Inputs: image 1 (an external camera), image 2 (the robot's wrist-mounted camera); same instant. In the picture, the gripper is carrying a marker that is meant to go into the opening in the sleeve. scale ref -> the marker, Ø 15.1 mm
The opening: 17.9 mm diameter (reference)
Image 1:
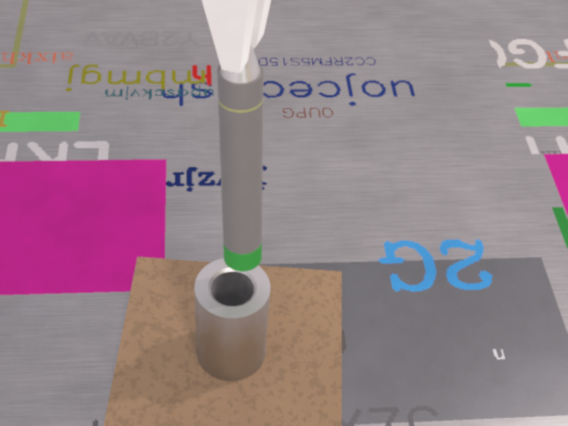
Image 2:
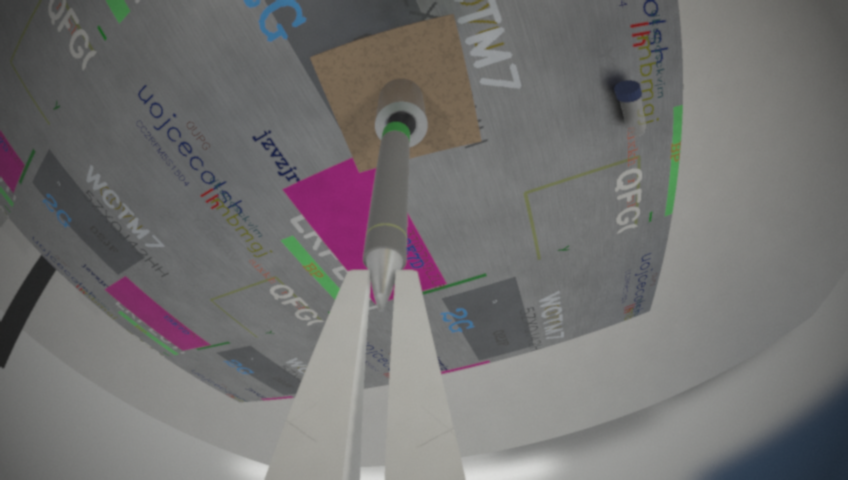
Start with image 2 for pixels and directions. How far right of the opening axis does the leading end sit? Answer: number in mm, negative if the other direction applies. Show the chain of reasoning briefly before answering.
Leading end at [396, 133], opening at [401, 125]
Gap along the axis ≈ 16.6 mm
Pushed straight in, it lands at [396, 121]
Its miss has a component of 4.8 px left
Scale that way ≈ 1.69 px/mm
Offset = 4.8 / 1.69 = 2.8 mm
Answer: -2.8
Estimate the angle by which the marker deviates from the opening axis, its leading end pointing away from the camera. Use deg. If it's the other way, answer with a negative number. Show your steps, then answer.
If it were straight, the marker would be seen about 25° from end-on
It's seen about 28° from end-on
Its tail end leans 28 - 25 = 3° away from the camera, so its leading end points towards the camera
Answer: -3
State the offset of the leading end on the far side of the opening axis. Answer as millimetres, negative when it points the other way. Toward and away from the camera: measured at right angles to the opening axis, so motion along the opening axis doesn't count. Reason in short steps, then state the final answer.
Image 2: leading end at [396, 133], opening at [401, 125]
Image 1: leading end at [242, 258], opening at [232, 286]
Let g be the gap along the axis, d the offset away from image 2's camera, and s the offset to the right in image 2
s ≈ -2.9 mm
In image 2 it looks 4.1 mm out along the axis: 0.41 g + 0.91 d + 0.02 s = 4.1
In image 1 it looks 11.2 mm out along the axis: 0.6 g + 0.28 d - 0.75 s = 11.2
Solving: g = 16.3 mm, d = -2.8 mm
Answer: -2.8
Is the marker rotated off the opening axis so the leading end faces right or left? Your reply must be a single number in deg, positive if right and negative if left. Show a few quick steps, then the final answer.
Leading end at [396, 133]
50 mm back along its center line: [390, 188]
If it were straight, that would be at [395, 183]
The difference has a component of 4.7 px left
At about 2.32 px/mm, that's 4.7 / 2.32 = 2.0 mm
Its tail end leans asin(2.0 / 50) = 2° that way, so its leading end points right
Answer: 2
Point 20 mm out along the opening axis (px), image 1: [233, 256]
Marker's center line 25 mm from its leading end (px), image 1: [242, 214]
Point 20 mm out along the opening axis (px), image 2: [401, 140]
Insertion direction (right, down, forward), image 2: [-0.04, -0.69, 0.72]
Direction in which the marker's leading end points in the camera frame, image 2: [0.00, -0.72, 0.69]
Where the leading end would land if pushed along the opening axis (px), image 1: [241, 283]
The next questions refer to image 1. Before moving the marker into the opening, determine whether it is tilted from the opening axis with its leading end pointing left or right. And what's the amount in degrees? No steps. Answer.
2 degrees right
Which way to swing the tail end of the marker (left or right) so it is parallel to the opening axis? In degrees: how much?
2 degrees right
